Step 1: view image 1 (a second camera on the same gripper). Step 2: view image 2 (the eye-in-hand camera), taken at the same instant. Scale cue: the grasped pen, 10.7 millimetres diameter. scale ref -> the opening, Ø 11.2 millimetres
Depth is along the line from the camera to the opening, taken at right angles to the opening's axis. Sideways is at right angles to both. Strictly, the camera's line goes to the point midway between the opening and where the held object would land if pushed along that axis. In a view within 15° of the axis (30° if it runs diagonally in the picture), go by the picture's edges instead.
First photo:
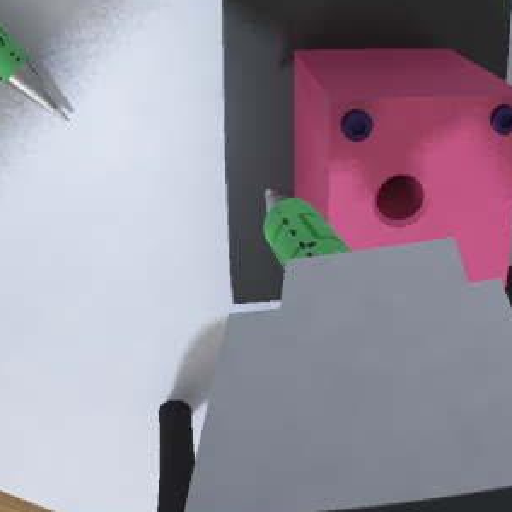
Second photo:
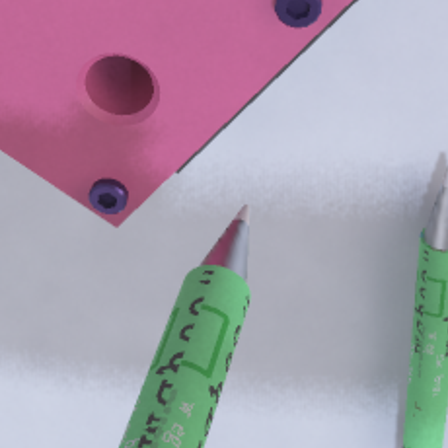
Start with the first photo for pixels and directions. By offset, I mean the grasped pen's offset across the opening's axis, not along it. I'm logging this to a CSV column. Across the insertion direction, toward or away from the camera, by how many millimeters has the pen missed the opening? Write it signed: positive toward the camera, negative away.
16.7
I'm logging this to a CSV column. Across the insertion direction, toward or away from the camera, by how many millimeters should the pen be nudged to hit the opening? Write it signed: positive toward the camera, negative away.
-16.7
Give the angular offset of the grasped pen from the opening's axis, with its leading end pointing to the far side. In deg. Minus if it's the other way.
1.8
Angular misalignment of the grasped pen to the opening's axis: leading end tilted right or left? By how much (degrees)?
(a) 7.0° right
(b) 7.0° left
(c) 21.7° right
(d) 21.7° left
b
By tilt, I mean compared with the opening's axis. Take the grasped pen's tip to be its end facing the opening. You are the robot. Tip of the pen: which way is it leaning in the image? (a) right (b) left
b
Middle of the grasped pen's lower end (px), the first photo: (268, 191)
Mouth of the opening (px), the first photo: (402, 199)
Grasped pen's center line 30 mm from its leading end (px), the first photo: (303, 242)
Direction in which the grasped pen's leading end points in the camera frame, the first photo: [-0.35, -0.21, 0.91]
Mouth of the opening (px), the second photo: (117, 90)
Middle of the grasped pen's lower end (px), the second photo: (246, 206)
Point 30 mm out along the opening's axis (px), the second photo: (78, 208)
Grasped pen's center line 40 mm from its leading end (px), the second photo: (185, 379)
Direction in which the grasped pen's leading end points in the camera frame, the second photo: [0.31, -0.63, 0.71]
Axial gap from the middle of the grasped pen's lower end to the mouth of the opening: 0.2 mm
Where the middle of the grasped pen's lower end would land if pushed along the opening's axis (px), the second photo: (246, 205)
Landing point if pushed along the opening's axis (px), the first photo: (267, 191)
